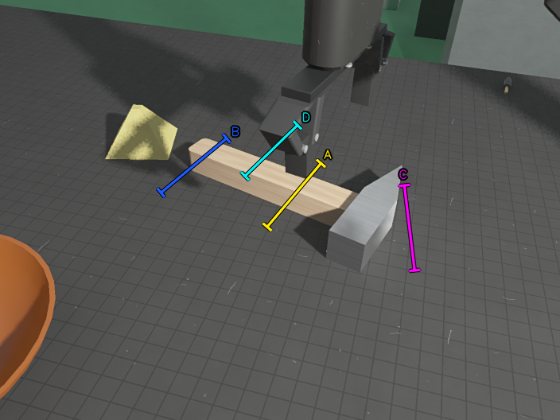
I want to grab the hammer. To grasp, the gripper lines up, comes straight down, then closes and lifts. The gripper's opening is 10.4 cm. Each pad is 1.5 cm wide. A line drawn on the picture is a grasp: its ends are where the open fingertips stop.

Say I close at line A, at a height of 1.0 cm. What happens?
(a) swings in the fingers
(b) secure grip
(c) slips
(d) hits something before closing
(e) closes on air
a
